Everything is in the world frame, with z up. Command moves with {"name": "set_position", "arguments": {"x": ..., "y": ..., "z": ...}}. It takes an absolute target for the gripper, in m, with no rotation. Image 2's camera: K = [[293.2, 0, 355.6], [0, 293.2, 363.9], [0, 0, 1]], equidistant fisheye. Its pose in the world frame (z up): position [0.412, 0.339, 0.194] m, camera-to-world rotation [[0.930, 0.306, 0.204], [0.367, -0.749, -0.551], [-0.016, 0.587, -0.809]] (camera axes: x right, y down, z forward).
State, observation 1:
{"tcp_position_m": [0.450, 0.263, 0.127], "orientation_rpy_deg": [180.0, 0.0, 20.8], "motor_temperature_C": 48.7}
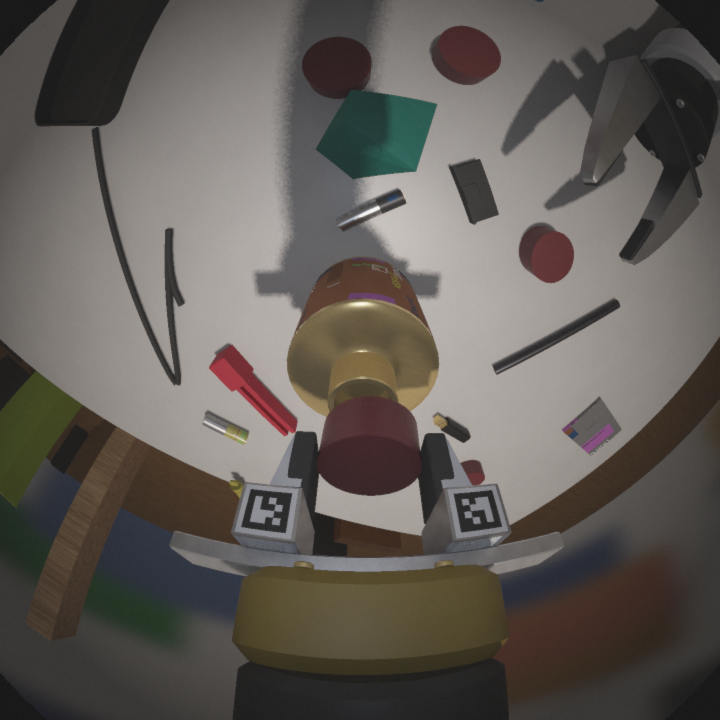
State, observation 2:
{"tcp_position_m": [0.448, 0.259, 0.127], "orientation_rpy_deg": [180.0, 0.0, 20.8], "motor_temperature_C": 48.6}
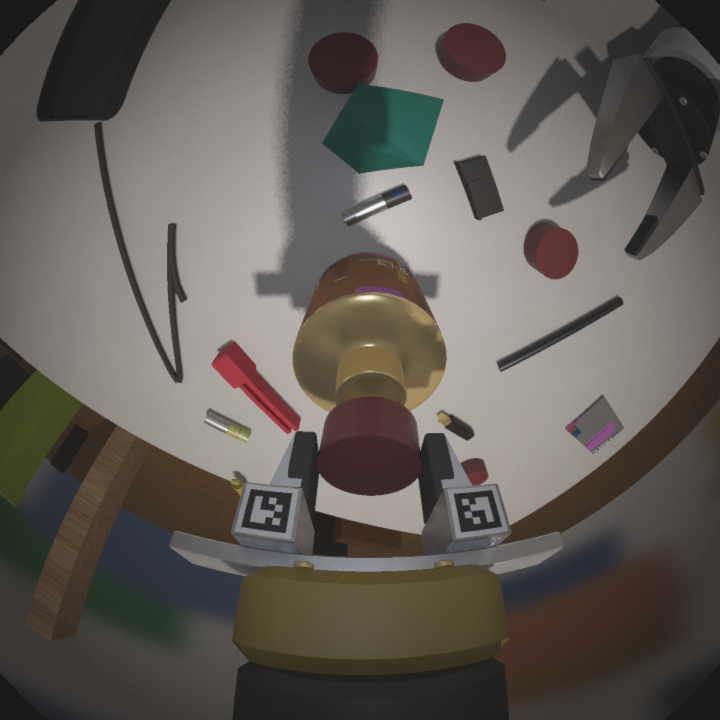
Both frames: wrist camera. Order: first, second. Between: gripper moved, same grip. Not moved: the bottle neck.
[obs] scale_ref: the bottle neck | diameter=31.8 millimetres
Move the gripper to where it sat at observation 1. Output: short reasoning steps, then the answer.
Now at [0.448, 0.259, 0.127]
Move by [0.002, 0.004, 0.000]
x: 0.448 + 0.002 = 0.450
y: 0.259 + 0.004 = 0.263
z: 0.127 + 0.000 = 0.127
=> {"name": "set_position", "arguments": {"x": 0.450, "y": 0.263, "z": 0.127}}

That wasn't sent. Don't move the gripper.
{"name": "set_position", "arguments": {"x": 0.448, "y": 0.259, "z": 0.127}}
